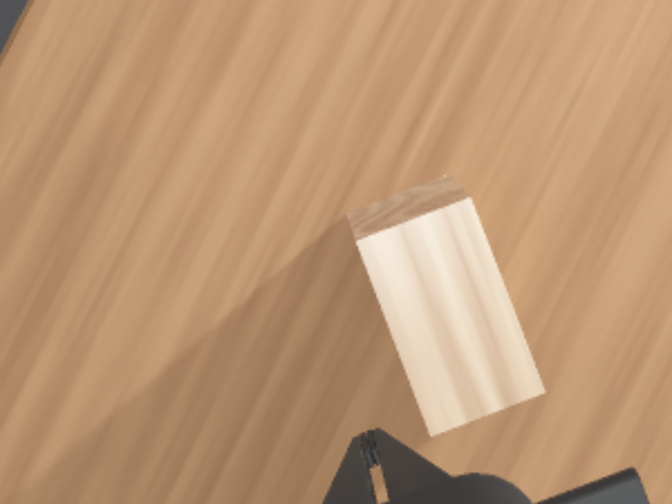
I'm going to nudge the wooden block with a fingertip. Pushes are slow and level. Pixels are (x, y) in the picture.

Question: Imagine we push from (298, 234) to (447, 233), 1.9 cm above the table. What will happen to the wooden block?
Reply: It slides, and turns clockwise by about 50° (seen from above).

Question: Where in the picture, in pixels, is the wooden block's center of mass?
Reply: (440, 298)

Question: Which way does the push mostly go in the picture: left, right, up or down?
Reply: right
